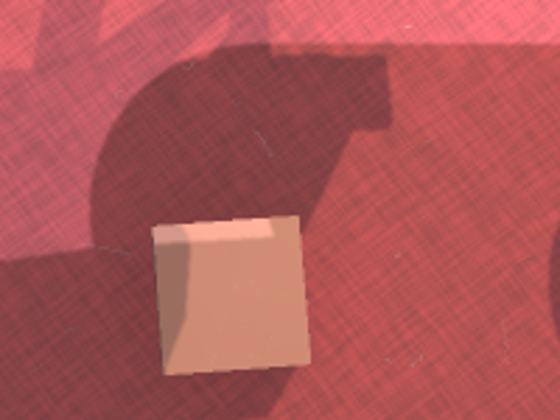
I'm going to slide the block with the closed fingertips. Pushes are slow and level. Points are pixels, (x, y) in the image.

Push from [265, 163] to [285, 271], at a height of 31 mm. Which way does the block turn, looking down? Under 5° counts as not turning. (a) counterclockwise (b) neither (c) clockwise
c
